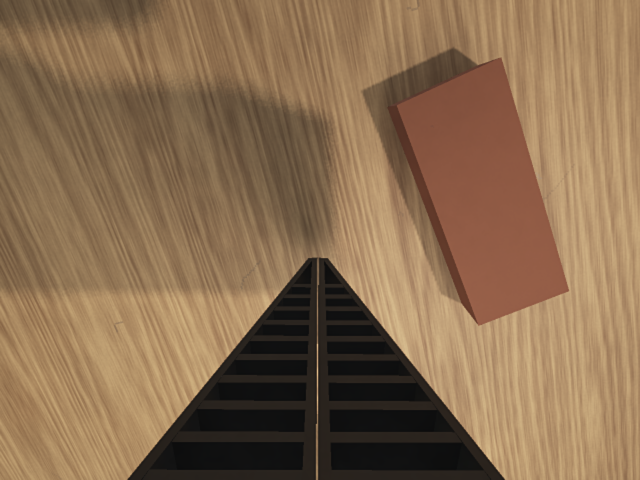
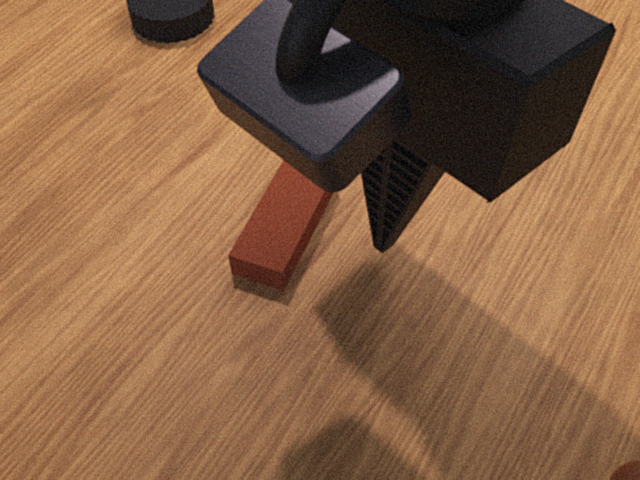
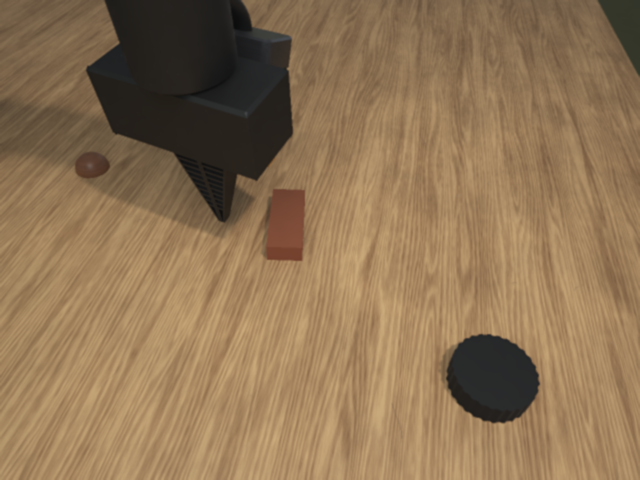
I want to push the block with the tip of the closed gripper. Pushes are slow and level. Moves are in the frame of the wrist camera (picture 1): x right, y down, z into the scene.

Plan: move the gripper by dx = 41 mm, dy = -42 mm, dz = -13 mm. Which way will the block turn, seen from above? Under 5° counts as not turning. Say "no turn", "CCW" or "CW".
CW
